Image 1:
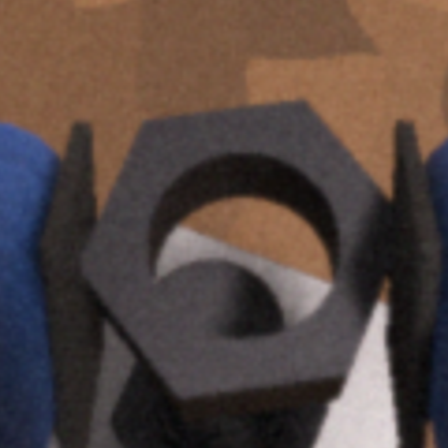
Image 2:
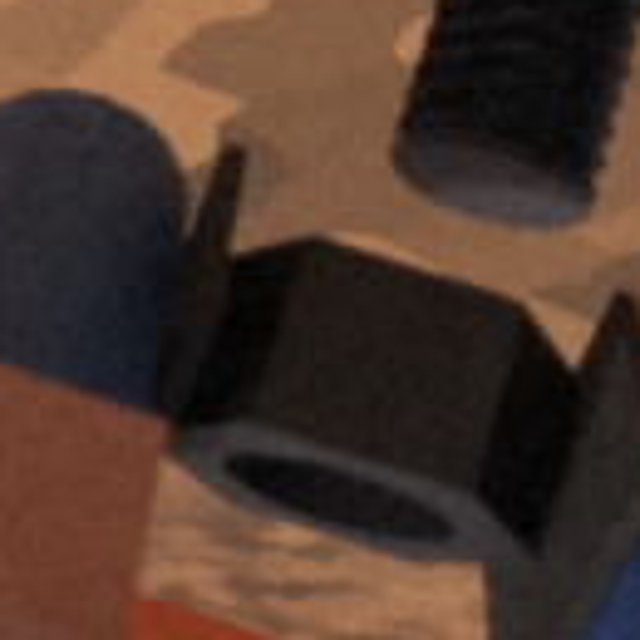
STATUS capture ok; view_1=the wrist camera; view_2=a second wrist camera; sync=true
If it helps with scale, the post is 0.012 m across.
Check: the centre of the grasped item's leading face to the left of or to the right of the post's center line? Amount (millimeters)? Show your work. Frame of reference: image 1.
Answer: Leading end at (243, 282), post at (211, 328)
Gap along the axis ≈ 8.6 mm
Pushed straight on, it lands at (244, 314)
Its miss has a component of 34.6 px to the right
Scale that way ≈ 12.82 px/mm
Offset = 34.6 / 12.82 = 2.7 mm
Answer: Right, 2.7 mm
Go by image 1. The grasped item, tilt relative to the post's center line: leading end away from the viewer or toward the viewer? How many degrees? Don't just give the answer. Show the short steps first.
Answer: Leading end at (243, 282)
10 mm back along its center line: (243, 244)
If it were straight, that would be at (241, 238)
The difference has a component of 6.0 px toward the viewer
At about 14.37 px/mm, that's 6.0 / 14.37 = 0.4 mm
Its rear end leans asin(0.4 / 10) = 2° that way, so its leading end points away from the viewer
Answer: Away, 2°
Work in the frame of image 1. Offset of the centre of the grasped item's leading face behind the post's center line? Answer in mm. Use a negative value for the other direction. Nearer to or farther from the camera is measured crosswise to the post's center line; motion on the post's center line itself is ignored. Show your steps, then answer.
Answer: Image 1: leading end at (243, 282), post at (211, 328)
Image 2: leading end at (393, 322), post at (488, 188)
Let g be the gap along the axis, d the offset away from image 1's camera, and s the offset to the right in image 1
s ≈ 2.7 mm
In image 1 it looks 3.0 mm out along the axis: 0.26 g + 0.96 d - 0.04 s = 3.0
In image 2 it looks 8.3 mm out along the axis: 0.94 g + 0.35 d - 0.05 s = 8.3
Solving: g = 8.6 mm, d = 0.9 mm
Answer: 0.9
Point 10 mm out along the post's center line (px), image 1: (206, 292)
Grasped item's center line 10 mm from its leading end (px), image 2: (340, 496)
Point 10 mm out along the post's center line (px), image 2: (437, 357)
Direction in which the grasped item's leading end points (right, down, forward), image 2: [0.28, -0.91, 0.30]
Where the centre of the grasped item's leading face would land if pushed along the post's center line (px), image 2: (438, 177)
